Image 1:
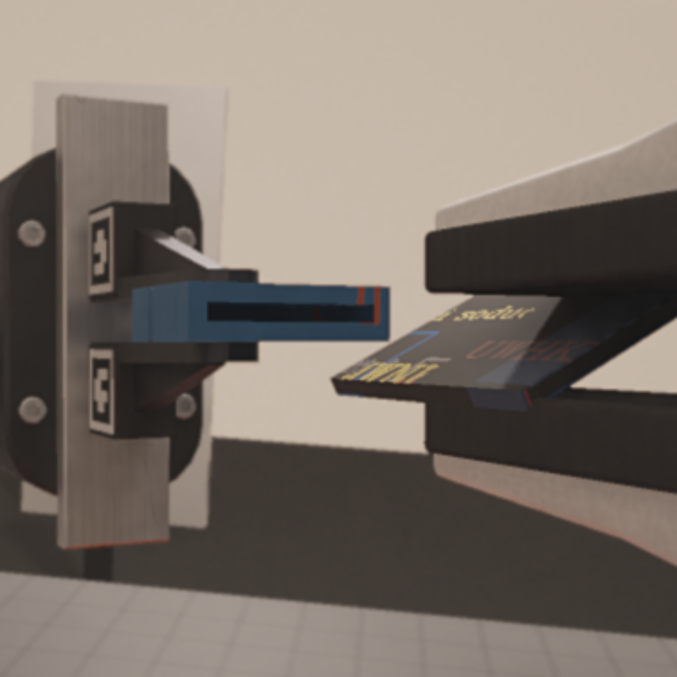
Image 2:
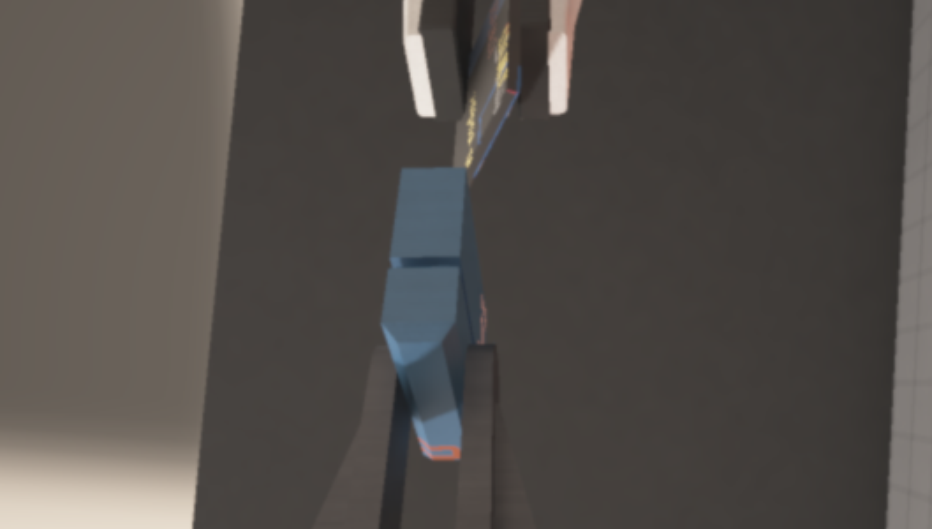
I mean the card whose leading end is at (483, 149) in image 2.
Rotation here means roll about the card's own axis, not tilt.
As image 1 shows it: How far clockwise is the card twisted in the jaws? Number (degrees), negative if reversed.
-26
